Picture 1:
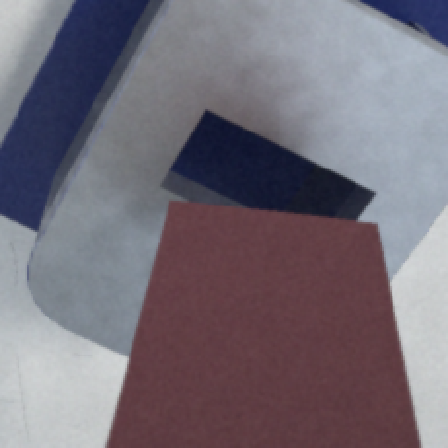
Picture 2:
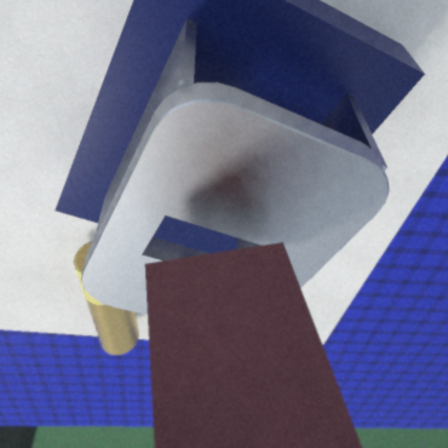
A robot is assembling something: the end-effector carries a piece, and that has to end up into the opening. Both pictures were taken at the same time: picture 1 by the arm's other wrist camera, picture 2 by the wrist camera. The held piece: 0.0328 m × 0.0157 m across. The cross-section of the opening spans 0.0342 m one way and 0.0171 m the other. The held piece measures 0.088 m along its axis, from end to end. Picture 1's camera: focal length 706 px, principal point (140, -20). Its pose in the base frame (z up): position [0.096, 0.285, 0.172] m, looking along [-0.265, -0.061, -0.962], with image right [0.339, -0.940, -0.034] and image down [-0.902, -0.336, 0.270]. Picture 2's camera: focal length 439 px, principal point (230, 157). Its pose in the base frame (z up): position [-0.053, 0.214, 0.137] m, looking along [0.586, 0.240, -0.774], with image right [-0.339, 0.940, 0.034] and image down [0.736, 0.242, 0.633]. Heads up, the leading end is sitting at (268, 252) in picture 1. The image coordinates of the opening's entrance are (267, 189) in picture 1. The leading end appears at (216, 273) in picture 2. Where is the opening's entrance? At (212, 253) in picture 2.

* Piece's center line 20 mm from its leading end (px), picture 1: (265, 347)
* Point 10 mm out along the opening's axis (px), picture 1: (276, 223)
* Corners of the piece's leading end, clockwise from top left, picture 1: (170, 199), (377, 223), (368, 305), (169, 278)
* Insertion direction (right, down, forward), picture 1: [0.03, -0.27, 0.96]
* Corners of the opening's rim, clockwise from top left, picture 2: (165, 215), (282, 251), (252, 285), (141, 254)
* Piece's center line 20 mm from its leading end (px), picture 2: (232, 350)
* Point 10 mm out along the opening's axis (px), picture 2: (212, 285)
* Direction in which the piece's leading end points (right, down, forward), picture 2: [-0.19, -0.59, 0.78]
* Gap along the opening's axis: 10 mm
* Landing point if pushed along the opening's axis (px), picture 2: (216, 240)
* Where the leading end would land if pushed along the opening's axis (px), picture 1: (260, 214)
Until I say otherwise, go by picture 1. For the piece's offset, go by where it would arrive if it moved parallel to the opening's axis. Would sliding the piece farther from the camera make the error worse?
Yes
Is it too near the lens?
No
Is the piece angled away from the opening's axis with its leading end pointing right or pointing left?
Right
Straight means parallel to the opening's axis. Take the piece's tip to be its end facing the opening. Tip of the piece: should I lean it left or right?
Left.
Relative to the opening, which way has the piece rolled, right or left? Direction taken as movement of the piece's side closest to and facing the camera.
Left
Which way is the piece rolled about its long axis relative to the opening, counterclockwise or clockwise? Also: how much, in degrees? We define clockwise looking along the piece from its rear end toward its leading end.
27 deg counterclockwise
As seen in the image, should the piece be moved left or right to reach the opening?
Right
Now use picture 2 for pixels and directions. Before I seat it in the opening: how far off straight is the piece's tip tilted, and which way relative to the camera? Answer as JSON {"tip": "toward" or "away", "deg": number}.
{"tip": "away", "deg": 2}
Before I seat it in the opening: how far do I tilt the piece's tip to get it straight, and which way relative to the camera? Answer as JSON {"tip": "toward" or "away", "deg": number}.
{"tip": "toward", "deg": 2}
